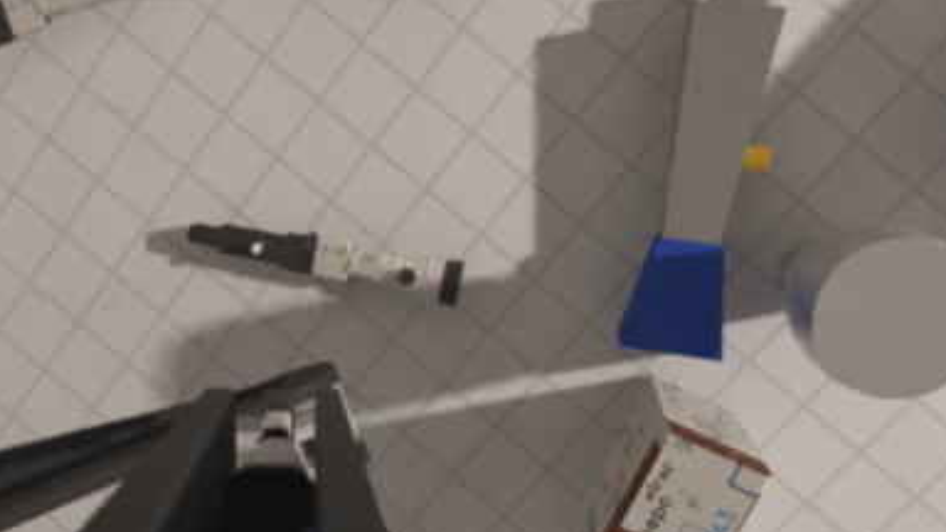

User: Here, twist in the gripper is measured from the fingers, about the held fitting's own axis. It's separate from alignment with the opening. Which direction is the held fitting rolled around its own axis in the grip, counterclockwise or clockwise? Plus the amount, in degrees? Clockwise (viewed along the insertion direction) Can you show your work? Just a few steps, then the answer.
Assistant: Across its tip, its midline runs from (271, 401) to (291, 401)
Square in the fingers, that would run from (271, 401) to (291, 401)
So it's rolled about 0°
Final answer: 0°

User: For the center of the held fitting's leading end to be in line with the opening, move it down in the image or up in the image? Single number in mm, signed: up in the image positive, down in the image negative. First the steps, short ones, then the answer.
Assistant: Tip at (281, 401), opening at (315, 451)
Gap along the axis ≈ 1.8 mm
Pushed straight in, it lands at (281, 398)
Its miss has a component of 52.4 px up in the image
Scale that way ≈ 6.7 px/mm
Offset = 52.4 / 6.7 = 7.8 mm
Final answer: -7.8

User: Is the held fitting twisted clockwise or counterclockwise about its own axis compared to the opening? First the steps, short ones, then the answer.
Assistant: Across its tip, its midline runs from (271, 401) to (291, 401)
Matched to the opening, that would run from (271, 404) to (290, 397)
So it's rolled about 22° clockwise
Final answer: clockwise

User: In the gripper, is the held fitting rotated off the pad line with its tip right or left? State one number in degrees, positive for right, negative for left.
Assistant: 0

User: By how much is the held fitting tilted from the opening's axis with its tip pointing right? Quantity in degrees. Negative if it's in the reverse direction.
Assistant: 0

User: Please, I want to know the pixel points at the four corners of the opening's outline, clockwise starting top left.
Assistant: (296, 443), (323, 432), (334, 459), (307, 469)

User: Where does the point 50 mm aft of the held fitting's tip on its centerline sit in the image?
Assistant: (272, 492)

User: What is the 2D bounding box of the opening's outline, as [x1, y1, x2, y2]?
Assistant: [296, 432, 334, 469]

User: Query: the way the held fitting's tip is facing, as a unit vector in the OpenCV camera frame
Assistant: [-0.01, -0.20, 0.98]

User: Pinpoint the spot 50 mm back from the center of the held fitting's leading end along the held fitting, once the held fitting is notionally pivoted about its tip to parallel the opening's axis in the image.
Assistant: (270, 492)
